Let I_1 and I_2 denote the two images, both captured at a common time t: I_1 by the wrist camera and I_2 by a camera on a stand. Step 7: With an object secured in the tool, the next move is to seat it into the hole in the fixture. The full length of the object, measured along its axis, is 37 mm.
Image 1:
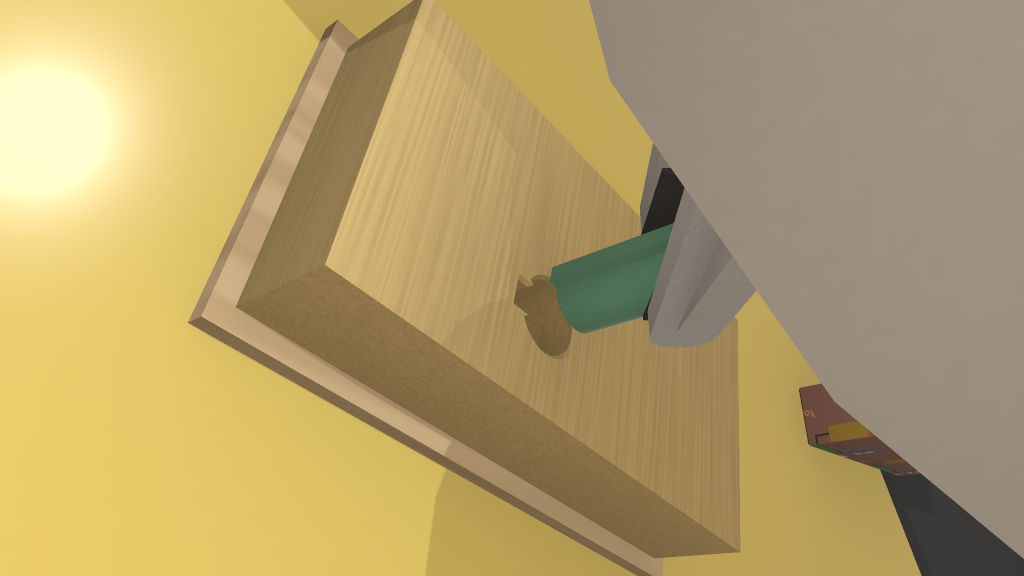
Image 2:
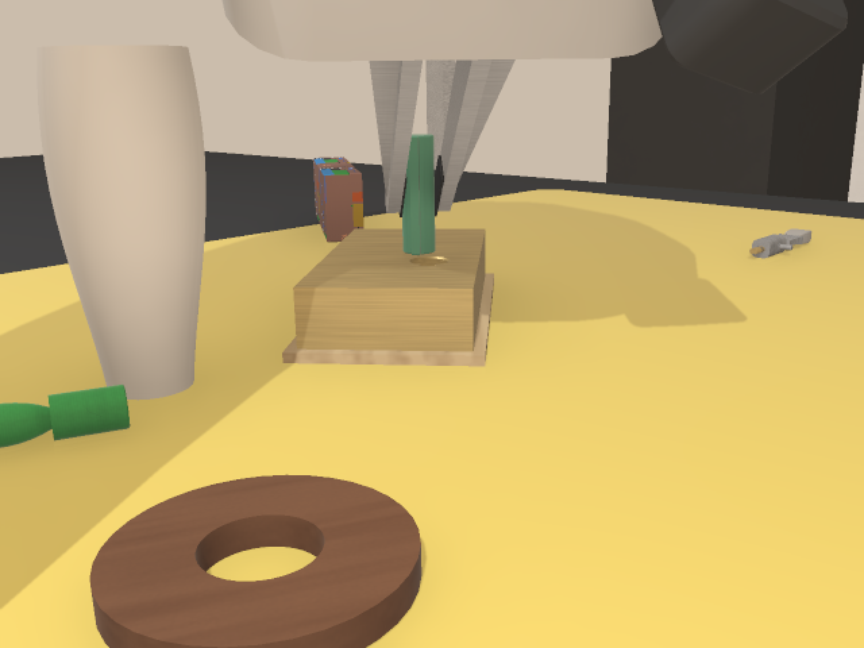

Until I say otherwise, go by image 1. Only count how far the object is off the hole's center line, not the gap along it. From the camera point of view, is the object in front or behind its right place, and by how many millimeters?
Behind, 4 mm
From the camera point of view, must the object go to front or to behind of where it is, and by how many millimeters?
To front, 4 mm
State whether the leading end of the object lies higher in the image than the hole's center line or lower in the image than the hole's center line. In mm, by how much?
Higher, 1 mm
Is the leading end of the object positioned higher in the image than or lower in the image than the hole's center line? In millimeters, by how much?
Higher, 1 mm
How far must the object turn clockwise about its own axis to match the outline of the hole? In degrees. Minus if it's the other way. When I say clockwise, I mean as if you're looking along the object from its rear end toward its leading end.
-3
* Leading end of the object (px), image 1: (576, 300)
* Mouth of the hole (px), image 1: (551, 316)
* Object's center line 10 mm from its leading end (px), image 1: (632, 282)
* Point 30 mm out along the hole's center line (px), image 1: (736, 257)
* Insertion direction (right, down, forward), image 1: [-0.76, 0.27, 0.60]
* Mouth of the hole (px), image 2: (429, 260)
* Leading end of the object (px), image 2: (419, 251)
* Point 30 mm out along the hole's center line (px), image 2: (428, 166)
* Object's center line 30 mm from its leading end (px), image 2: (417, 157)
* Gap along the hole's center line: 3 mm
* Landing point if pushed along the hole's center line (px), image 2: (419, 259)
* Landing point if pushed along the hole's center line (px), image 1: (563, 304)
